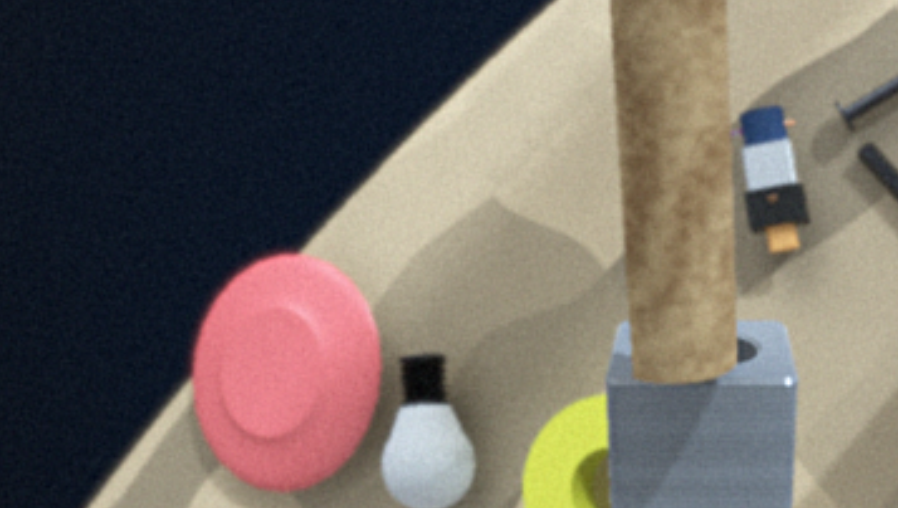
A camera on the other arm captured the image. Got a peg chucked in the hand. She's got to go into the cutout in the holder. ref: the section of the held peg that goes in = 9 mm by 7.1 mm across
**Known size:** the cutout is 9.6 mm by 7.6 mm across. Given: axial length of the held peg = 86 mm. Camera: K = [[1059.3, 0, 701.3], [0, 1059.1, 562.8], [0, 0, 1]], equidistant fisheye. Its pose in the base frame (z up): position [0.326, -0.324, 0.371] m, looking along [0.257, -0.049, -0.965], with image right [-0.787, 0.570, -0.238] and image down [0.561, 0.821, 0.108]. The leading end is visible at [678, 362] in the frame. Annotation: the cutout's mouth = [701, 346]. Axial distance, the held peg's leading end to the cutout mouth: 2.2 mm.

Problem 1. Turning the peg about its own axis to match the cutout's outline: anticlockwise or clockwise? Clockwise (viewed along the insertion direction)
Anticlockwise
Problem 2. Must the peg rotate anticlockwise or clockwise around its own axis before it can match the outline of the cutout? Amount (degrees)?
Anticlockwise, 11 degrees
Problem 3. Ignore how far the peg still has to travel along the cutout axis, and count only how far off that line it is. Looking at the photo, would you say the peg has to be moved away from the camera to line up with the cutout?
Yes
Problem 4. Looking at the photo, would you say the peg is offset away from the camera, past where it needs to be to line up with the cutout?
No
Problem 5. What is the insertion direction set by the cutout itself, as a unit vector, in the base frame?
[0.61, 0.68, -0.41]
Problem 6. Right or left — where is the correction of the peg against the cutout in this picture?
Right
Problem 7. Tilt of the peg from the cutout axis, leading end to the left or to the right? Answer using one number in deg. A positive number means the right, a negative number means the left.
+2
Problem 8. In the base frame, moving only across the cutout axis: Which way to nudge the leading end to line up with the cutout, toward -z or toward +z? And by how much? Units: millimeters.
-z, 9.0 mm
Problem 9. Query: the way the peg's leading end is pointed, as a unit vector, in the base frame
[0.58, 0.70, -0.42]
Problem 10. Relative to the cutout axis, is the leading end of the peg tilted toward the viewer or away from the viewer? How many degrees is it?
0 degrees
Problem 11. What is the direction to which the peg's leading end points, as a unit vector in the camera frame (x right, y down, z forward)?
[0.04, 0.85, 0.52]
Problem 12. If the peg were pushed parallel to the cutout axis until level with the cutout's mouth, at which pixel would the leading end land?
[678, 388]
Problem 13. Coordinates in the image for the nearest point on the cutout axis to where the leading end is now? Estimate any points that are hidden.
[701, 322]
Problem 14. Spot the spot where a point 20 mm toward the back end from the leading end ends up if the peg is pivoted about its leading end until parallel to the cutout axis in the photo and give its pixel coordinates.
[676, 100]
